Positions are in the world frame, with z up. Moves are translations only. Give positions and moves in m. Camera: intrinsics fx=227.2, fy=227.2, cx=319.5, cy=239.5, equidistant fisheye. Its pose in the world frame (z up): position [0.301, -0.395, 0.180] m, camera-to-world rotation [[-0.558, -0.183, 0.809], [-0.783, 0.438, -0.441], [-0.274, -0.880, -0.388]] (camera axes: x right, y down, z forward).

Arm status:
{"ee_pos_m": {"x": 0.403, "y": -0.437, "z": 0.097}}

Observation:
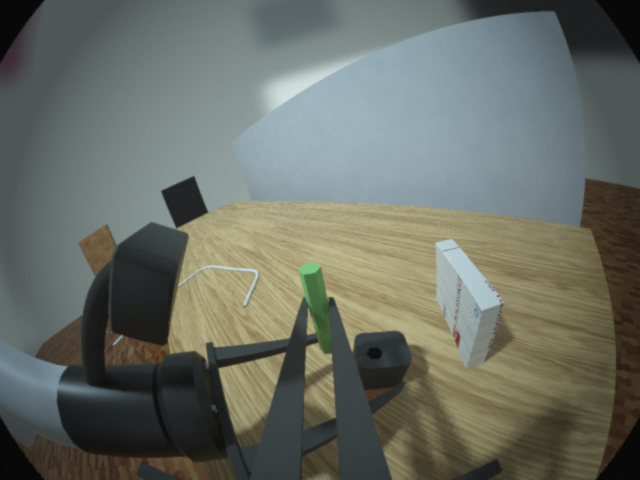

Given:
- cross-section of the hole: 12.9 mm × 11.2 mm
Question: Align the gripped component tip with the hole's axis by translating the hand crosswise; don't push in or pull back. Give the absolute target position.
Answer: {"x": 0.385, "y": -0.464, "z": 0.088}
